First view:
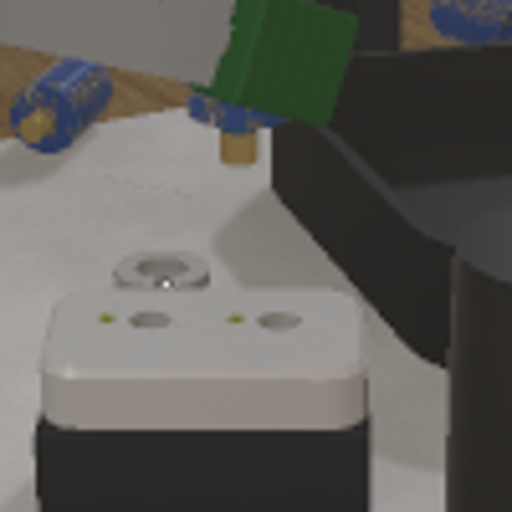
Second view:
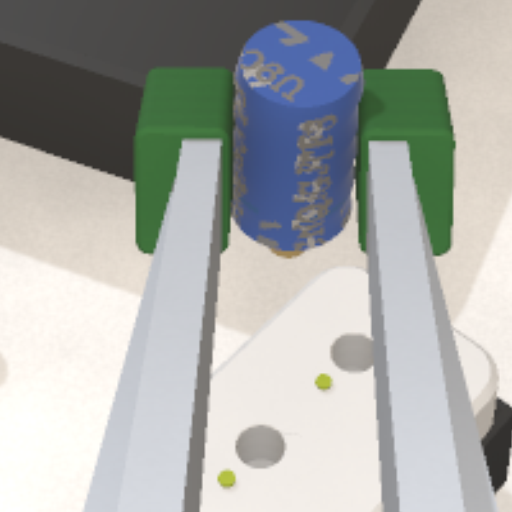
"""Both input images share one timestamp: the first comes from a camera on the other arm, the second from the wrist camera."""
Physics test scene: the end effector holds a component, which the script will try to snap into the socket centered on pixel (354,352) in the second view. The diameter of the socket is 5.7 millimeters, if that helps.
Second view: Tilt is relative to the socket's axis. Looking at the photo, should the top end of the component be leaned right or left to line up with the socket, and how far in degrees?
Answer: Left, 2°
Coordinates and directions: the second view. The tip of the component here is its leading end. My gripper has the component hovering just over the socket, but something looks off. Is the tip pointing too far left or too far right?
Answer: Too far left.
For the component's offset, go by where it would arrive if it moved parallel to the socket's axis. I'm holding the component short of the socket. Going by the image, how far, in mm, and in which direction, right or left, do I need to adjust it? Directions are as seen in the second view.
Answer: 8.3 mm, right
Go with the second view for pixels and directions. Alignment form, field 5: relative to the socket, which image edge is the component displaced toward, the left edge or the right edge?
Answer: Left edge
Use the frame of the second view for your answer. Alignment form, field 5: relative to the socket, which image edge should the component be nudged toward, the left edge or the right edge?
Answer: Right edge
